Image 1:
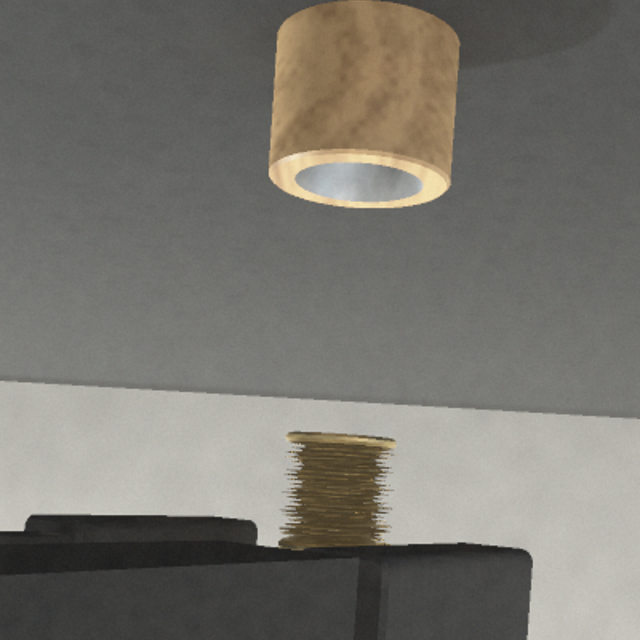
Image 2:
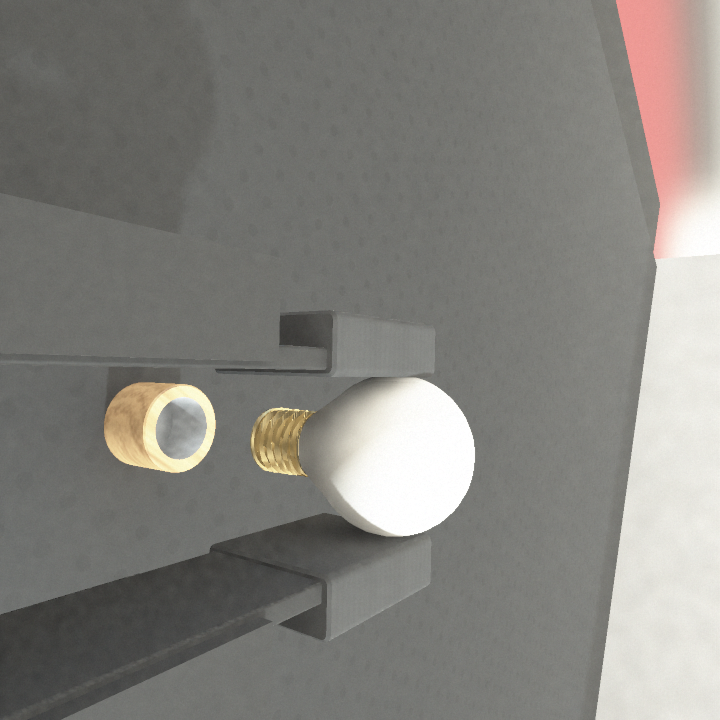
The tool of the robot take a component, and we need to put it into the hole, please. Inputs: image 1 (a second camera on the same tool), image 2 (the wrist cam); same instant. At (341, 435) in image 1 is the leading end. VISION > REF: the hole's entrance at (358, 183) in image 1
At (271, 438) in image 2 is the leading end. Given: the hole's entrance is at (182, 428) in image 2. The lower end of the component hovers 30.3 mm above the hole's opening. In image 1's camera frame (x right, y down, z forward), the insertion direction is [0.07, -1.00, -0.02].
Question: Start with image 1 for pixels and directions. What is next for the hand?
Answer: It's lined up and straight, so guide it straight in.
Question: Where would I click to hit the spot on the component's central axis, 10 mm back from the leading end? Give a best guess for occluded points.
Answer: (335, 518)
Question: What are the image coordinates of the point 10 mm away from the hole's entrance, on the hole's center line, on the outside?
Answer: (353, 267)
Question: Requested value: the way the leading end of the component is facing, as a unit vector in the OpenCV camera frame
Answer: [0.07, -1.00, -0.02]
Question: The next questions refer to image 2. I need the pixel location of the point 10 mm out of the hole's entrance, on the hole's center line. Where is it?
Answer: (209, 431)
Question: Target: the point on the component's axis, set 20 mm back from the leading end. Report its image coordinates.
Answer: (344, 447)
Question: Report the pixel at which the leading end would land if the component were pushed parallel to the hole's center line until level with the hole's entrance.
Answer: (182, 428)
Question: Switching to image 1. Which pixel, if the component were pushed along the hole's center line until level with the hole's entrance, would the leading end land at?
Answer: (358, 183)
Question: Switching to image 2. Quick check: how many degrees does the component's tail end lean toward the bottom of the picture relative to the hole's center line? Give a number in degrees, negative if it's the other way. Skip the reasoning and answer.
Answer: 0
